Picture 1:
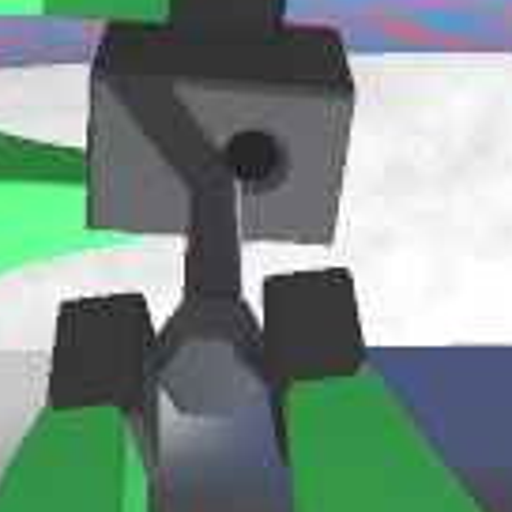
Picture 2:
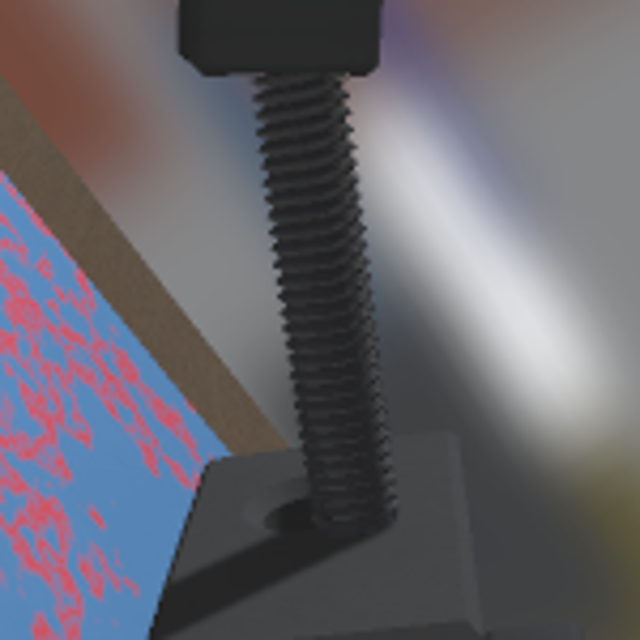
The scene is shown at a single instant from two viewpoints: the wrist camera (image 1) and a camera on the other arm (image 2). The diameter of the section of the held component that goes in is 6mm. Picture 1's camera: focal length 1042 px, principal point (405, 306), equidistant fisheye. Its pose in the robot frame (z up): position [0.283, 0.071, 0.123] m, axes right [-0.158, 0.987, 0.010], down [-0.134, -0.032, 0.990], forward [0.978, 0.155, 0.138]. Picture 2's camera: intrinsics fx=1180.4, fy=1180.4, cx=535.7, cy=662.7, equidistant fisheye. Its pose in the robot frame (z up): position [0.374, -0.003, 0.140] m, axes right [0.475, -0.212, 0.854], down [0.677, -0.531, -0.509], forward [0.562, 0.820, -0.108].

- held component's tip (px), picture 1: (215, 186)
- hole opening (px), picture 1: (251, 159)
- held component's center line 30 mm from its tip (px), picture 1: (212, 334)
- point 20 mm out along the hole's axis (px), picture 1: (255, 246)
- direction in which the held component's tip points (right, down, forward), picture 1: [-0.15, -0.55, 0.82]
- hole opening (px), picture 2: (306, 501)
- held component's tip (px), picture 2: (357, 517)
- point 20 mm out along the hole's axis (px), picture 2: (263, 222)
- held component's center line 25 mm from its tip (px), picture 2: (306, 145)
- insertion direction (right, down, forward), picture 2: [0.06, 0.83, 0.55]
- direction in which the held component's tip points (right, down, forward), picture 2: [0.06, 0.83, 0.55]
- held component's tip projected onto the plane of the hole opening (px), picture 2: (357, 519)
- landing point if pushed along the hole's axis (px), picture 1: (215, 186)
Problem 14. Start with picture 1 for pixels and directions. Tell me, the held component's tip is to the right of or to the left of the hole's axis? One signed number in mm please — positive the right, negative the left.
-4
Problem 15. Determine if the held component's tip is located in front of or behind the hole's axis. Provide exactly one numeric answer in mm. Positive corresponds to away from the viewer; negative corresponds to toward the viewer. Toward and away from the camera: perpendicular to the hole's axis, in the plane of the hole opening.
3
